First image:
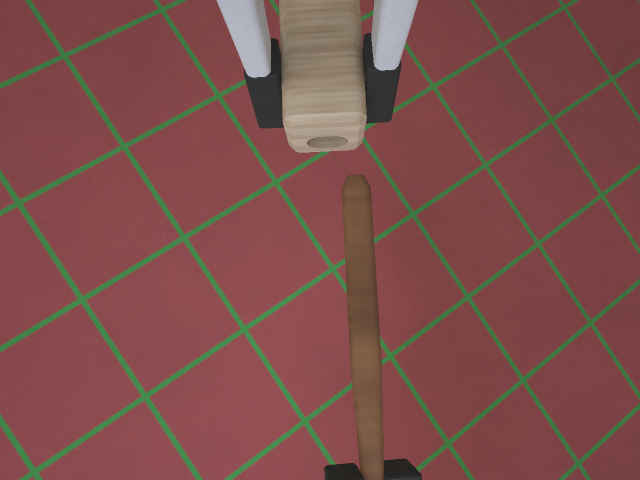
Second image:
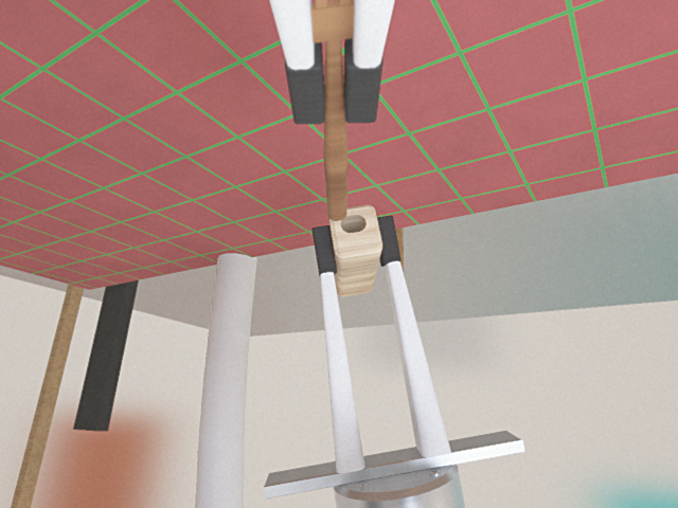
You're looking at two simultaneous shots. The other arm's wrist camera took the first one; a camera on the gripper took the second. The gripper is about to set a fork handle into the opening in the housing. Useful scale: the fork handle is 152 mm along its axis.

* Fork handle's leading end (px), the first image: x=355, y=175
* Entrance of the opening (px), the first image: x=327, y=142
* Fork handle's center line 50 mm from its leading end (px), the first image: x=364, y=342
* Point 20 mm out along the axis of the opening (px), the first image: x=330, y=204
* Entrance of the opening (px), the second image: x=353, y=223
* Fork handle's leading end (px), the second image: x=337, y=217
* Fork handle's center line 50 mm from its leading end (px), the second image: x=336, y=165
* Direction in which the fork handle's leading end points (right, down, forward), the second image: [0.01, 0.33, 0.95]
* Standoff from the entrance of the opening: 11.4 mm
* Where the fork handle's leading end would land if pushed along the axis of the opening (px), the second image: x=337, y=226
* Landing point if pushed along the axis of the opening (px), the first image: x=353, y=140
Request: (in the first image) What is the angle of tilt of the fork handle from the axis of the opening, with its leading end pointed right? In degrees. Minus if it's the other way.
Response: 0
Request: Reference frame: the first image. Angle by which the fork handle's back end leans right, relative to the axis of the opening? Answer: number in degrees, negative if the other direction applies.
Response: 0
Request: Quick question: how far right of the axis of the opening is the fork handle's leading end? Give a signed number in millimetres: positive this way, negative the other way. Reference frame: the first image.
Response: 8.2
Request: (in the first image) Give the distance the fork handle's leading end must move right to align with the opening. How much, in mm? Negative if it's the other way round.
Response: -8.2
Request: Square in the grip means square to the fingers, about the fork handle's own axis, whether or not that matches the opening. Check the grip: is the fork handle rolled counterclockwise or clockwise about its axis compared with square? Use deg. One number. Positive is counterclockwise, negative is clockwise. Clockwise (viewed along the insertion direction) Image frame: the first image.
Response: 7
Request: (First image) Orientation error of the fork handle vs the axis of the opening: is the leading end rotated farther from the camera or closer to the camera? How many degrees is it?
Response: 0 deg
